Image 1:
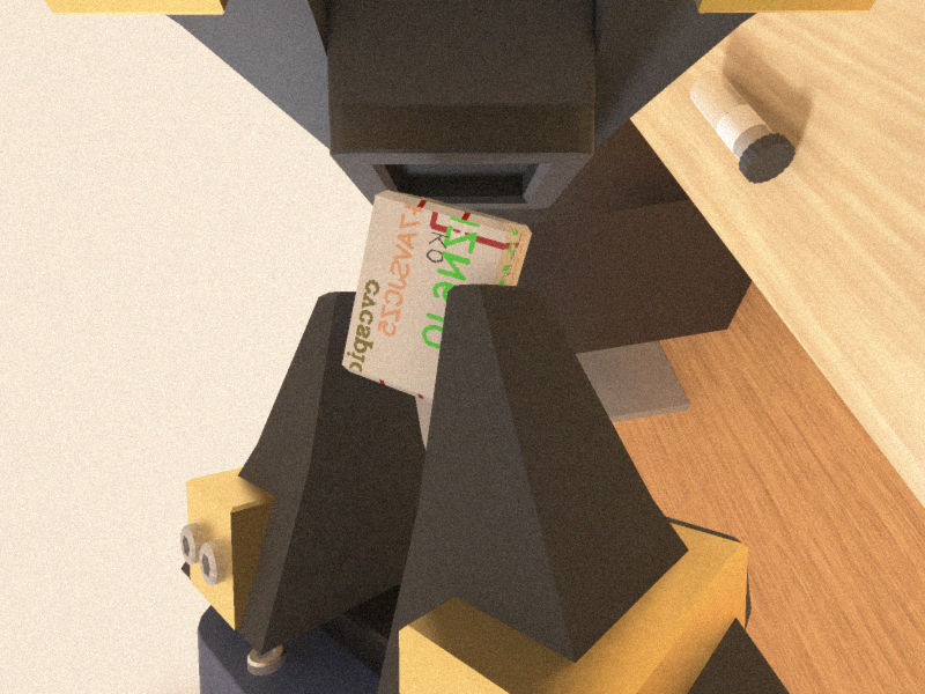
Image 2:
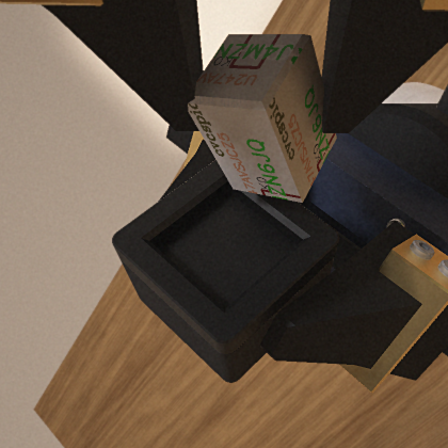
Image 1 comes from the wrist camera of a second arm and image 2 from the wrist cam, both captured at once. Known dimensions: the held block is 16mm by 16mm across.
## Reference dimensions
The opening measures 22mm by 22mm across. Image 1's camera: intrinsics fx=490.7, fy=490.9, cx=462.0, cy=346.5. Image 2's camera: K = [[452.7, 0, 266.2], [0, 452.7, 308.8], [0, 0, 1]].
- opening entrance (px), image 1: (461, 186)
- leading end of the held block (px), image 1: (462, 209)
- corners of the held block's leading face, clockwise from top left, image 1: (386, 190), (430, 198), (526, 225), (503, 222)
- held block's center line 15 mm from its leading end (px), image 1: (434, 321)
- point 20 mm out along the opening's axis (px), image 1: (462, 313)
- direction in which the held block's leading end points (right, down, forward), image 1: [0.25, -0.92, -0.29]
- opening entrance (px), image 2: (226, 237)
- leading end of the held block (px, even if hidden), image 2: (285, 167)
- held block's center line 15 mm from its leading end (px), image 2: (260, 105)
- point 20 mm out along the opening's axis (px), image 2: (218, 164)
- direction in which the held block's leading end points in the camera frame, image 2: [0.32, 0.44, 0.84]
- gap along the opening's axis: 6.9 mm
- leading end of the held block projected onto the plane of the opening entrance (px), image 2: (283, 190)
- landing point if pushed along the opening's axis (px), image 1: (462, 152)
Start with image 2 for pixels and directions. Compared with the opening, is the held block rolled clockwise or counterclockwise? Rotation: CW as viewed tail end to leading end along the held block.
counterclockwise
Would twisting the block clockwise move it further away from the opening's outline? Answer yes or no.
No
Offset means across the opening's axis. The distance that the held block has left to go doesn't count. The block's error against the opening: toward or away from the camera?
Away
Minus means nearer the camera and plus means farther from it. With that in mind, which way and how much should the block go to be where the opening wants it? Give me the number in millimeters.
-12.0 mm
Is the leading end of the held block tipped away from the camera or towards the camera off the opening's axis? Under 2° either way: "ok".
ok
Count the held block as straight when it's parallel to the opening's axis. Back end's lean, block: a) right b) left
b
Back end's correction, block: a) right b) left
a
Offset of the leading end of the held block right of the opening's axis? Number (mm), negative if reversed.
12.0
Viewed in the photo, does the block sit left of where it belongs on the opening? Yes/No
No
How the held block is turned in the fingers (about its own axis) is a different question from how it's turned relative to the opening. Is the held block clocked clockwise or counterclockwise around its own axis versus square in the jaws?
clockwise
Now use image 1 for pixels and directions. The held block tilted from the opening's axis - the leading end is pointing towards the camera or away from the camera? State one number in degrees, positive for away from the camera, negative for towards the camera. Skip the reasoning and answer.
-13
